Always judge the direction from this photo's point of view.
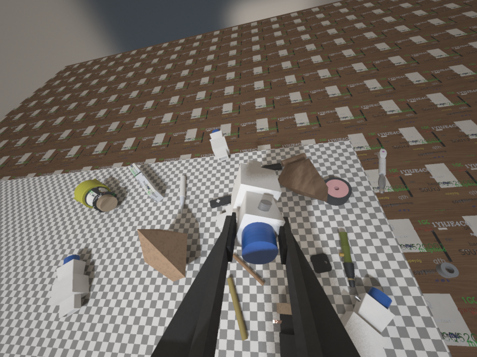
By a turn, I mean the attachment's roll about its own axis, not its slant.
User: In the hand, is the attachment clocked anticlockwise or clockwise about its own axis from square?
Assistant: clockwise
